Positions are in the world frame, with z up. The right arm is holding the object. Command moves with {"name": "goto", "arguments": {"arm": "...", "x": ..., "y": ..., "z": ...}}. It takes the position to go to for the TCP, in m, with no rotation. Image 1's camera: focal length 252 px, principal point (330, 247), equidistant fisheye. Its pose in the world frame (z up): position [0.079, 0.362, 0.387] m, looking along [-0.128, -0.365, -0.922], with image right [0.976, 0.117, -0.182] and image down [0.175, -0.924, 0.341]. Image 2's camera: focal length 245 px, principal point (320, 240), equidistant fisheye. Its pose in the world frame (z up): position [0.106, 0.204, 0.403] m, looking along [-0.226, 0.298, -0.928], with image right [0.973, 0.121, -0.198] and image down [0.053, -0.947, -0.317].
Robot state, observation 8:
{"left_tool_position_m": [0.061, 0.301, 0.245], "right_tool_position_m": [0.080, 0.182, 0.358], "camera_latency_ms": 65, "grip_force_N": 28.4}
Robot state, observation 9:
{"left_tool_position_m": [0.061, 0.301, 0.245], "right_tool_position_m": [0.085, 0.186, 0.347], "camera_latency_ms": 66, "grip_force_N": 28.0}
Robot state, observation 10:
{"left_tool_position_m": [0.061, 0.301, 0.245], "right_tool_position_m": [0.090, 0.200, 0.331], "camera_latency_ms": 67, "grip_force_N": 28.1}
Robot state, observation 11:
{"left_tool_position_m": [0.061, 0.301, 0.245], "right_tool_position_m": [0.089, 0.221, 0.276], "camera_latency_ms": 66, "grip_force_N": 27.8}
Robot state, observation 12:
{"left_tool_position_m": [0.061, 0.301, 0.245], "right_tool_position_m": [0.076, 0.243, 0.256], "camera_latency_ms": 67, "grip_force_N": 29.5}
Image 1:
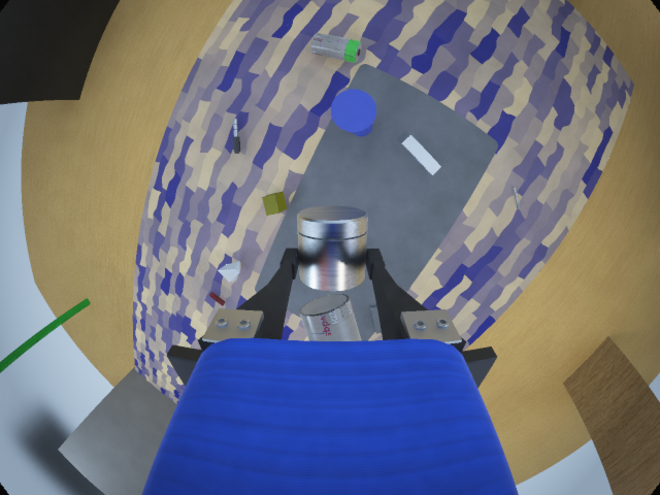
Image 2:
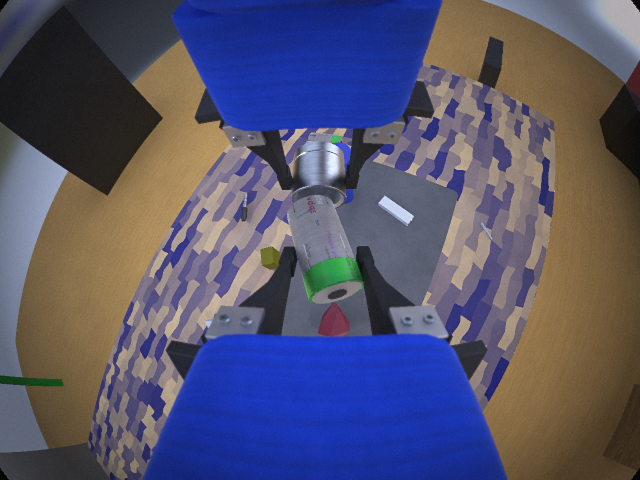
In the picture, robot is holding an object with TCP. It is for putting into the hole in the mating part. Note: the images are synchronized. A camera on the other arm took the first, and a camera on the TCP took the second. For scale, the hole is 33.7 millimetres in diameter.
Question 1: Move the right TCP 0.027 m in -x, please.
{"name": "goto", "arguments": {"arm": "right", "x": 0.049, "y": 0.243, "z": 0.256}}
